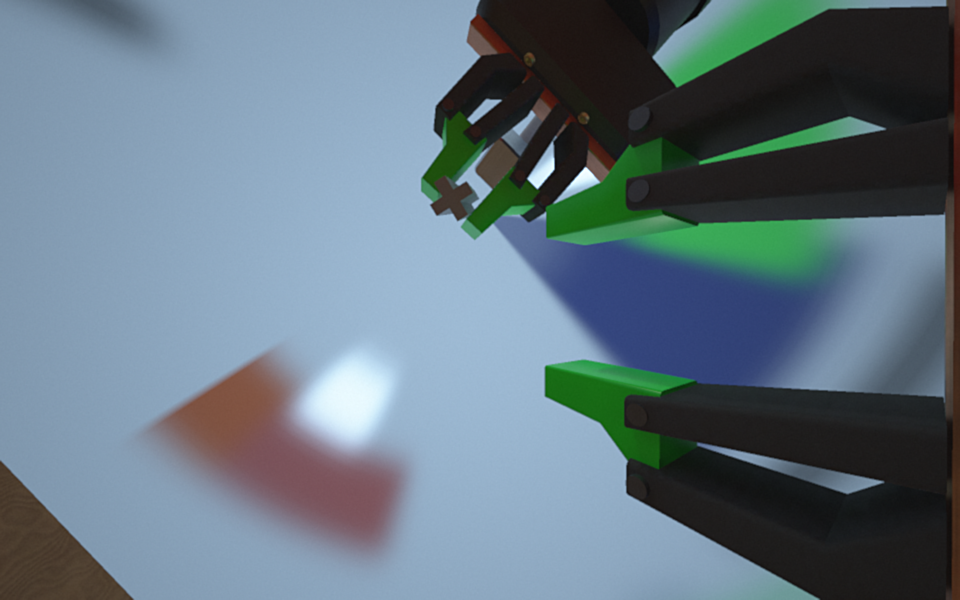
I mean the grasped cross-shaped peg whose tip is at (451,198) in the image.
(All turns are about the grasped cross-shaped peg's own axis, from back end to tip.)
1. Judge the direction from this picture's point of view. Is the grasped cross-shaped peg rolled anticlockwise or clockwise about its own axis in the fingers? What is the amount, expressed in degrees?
Clockwise, 17°

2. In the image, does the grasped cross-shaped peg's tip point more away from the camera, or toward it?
Toward

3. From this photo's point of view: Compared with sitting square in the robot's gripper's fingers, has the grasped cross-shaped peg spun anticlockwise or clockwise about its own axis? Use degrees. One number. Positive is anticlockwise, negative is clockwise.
-17

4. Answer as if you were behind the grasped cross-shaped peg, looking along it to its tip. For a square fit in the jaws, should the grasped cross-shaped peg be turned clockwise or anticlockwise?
Clockwise
